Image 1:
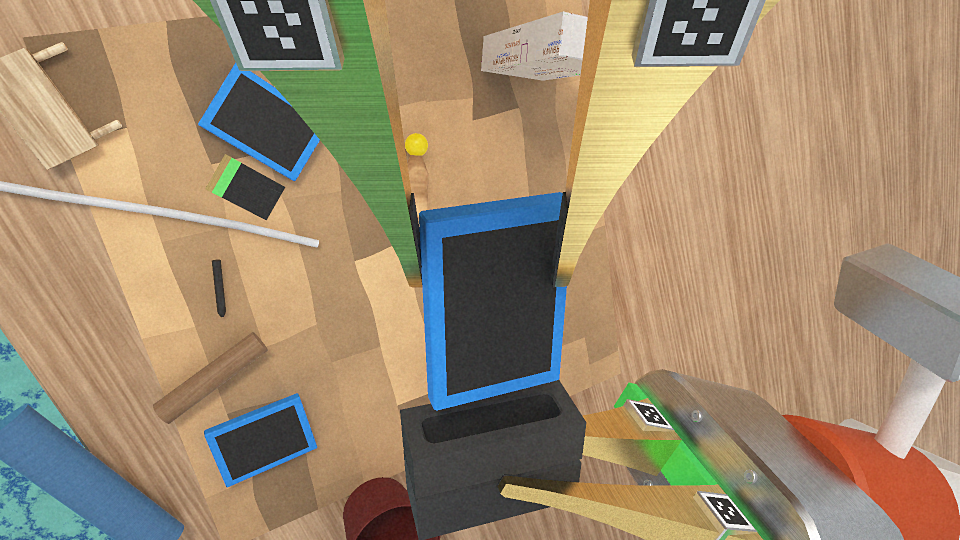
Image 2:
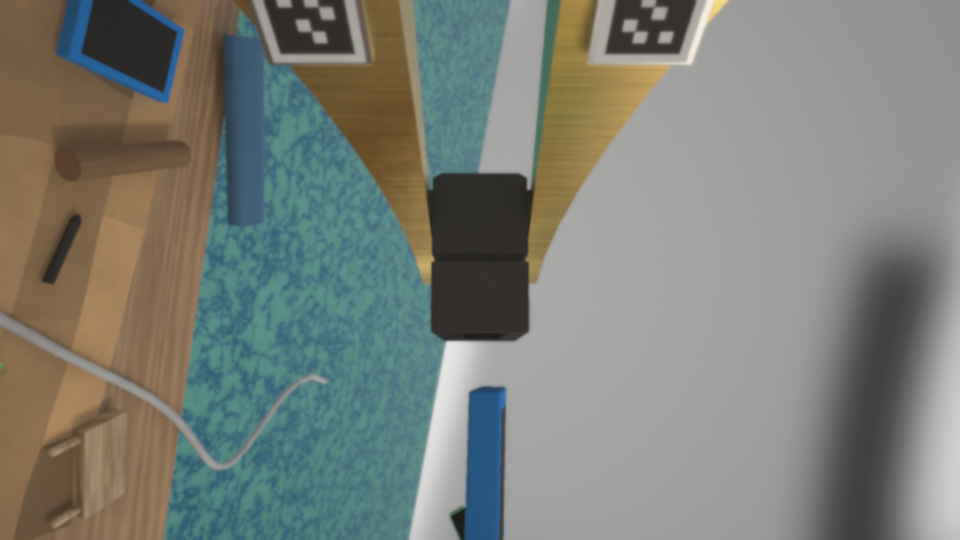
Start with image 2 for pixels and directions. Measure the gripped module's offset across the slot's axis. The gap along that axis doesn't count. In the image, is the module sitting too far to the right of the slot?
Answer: Yes
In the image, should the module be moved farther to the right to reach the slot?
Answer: No
